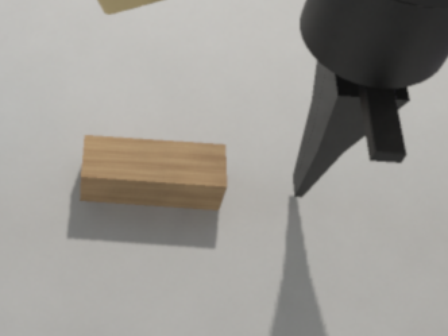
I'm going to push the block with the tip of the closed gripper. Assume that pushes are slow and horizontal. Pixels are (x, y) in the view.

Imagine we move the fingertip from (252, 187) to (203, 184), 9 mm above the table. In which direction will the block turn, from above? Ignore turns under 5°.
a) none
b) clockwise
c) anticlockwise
a
